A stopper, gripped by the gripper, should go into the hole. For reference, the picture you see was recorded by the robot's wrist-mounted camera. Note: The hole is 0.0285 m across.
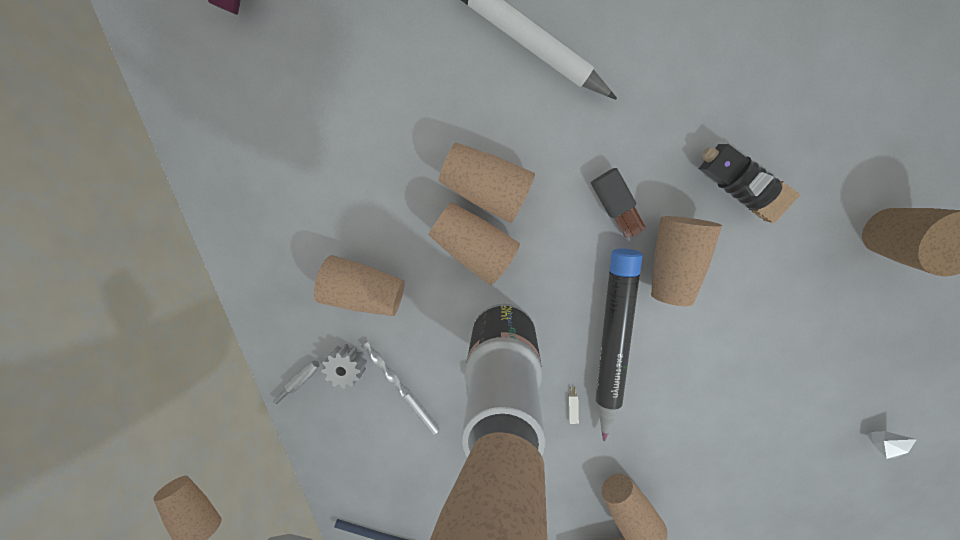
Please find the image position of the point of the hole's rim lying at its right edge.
[538, 444]
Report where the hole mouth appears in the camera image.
[503, 443]
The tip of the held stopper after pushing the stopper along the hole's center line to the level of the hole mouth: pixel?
[506, 397]
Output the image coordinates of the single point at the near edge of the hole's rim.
[503, 413]
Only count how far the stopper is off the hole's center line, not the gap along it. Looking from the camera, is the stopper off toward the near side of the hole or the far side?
Near side
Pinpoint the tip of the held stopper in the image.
[507, 460]
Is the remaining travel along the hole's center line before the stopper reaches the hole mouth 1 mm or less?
No
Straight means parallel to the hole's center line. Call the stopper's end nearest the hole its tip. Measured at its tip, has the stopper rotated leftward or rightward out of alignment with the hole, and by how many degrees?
Rightward, 10°
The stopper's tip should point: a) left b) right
a
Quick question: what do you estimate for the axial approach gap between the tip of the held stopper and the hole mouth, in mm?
32.3 mm
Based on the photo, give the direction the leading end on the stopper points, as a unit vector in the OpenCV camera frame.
[0.24, -0.39, 0.89]
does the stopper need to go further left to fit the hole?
yes
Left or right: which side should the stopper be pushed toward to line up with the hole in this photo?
left
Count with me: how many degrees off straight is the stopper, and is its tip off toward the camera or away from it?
7 degrees, toward the camera.
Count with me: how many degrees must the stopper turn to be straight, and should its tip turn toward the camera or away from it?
7 degrees, away from the camera.
